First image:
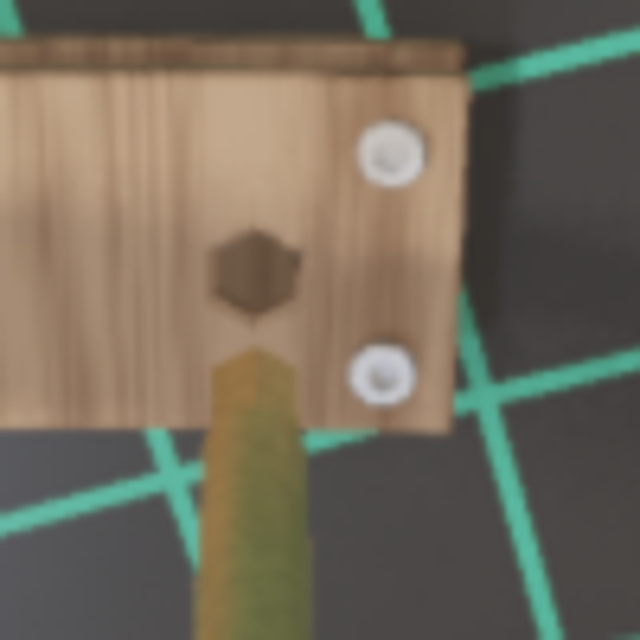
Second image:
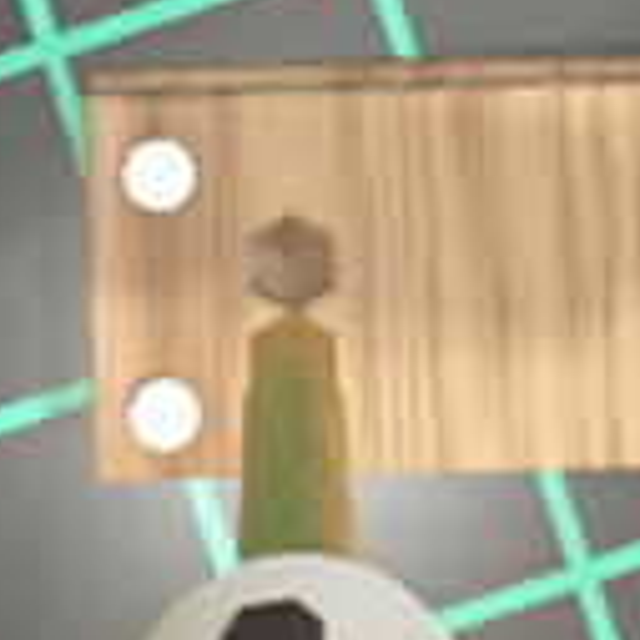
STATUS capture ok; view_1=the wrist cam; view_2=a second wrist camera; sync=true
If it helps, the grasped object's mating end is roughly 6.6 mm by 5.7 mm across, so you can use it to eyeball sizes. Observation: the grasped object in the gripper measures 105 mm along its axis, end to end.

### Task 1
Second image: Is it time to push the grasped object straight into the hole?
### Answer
Yes. It's lined up and straight, so push it straight in.
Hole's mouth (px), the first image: [256, 277]
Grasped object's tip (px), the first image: [254, 387]
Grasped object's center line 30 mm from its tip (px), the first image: [253, 603]
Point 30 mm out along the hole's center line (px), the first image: [253, 452]
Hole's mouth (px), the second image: [290, 265]
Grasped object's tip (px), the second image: [293, 357]
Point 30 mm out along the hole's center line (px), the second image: [294, 407]
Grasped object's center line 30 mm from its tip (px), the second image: [296, 536]
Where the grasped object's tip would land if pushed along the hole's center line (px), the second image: [290, 266]
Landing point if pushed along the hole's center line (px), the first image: [256, 275]
